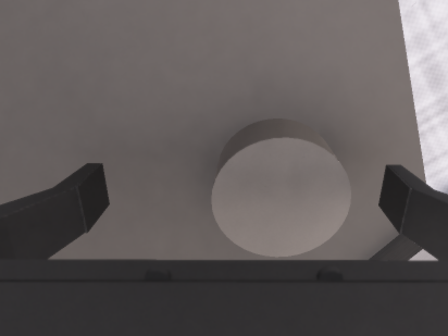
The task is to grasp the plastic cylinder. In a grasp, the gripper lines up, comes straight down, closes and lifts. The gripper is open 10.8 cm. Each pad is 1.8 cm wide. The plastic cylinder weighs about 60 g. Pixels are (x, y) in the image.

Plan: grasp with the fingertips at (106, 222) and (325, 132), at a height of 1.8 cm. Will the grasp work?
No.
